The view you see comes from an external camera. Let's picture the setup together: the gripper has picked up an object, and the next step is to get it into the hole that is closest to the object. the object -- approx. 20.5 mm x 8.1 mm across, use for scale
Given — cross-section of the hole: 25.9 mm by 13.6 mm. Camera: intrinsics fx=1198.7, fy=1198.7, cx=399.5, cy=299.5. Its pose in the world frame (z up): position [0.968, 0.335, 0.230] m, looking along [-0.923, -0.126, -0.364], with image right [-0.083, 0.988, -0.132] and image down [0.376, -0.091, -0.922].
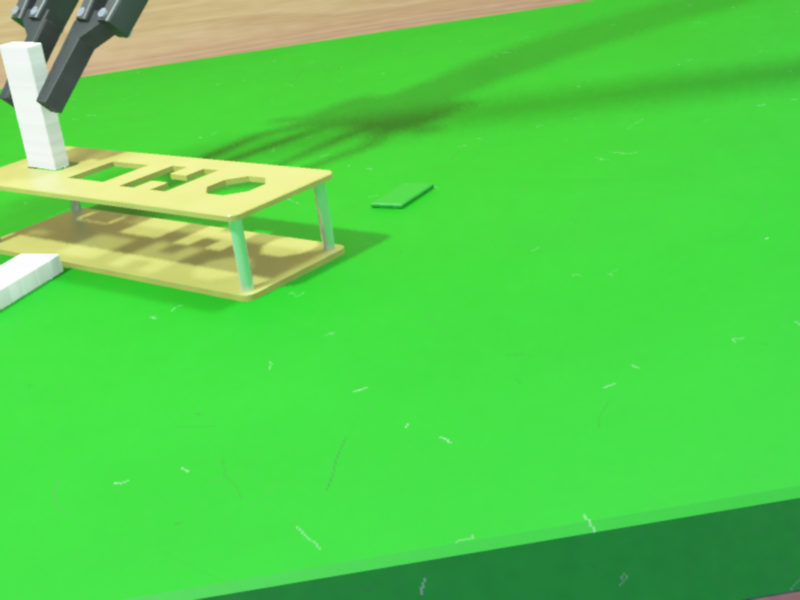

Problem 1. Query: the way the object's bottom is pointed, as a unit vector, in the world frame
[-0.02, -0.02, -1.00]

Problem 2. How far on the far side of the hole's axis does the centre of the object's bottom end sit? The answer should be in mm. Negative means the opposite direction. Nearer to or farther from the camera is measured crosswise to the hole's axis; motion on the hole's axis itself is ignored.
-1.2

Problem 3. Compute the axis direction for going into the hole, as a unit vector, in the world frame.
[0.00, 0.00, -1.00]

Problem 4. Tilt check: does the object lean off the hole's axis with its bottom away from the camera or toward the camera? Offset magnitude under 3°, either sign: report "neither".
neither

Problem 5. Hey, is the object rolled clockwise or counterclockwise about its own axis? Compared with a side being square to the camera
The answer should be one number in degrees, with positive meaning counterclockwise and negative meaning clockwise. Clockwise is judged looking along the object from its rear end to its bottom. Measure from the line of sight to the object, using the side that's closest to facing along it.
32.8

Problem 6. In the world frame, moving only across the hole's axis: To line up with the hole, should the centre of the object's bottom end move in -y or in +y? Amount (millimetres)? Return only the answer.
+y, 1.2 mm
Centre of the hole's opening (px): [53, 165]
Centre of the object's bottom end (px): [49, 165]
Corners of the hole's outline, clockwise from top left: [24, 167], [48, 159], [82, 162], [57, 171]
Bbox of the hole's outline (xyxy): [24, 159, 82, 171]
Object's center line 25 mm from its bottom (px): [36, 112]
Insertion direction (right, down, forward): [0.13, 0.92, 0.36]
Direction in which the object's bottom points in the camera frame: [0.12, 0.91, 0.39]

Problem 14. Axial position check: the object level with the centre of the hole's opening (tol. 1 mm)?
Yes
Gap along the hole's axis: 0.5 mm
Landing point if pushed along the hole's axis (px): [49, 166]
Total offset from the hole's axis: 2.2 mm
